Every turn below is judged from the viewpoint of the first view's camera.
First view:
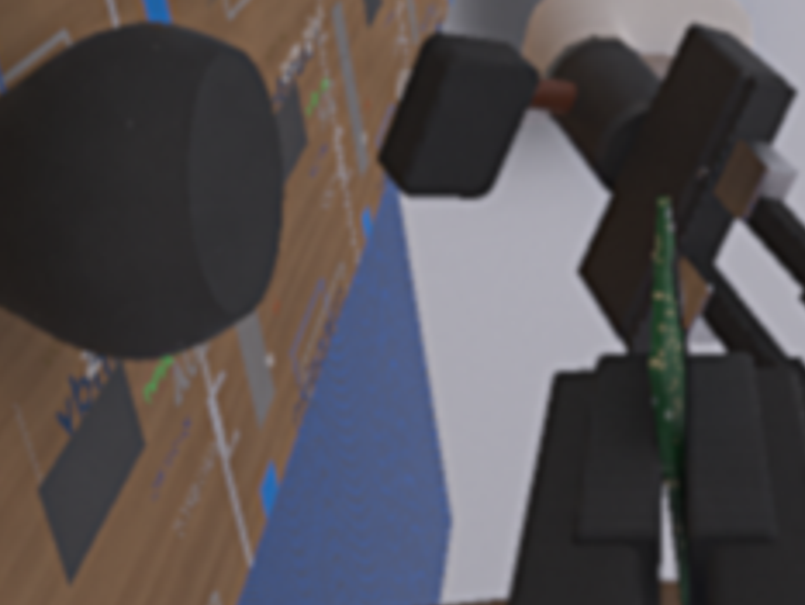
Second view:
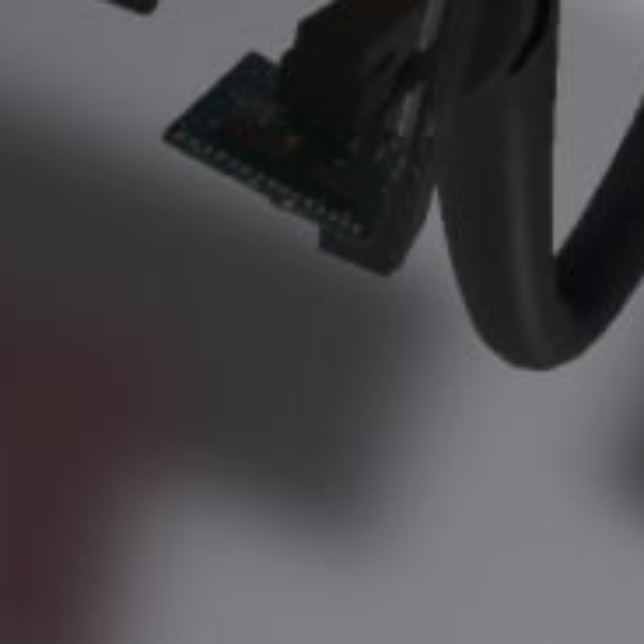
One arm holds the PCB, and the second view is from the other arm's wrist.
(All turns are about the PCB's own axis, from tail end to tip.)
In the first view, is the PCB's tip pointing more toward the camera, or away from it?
away

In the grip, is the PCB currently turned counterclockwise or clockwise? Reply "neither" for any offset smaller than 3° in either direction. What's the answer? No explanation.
counterclockwise
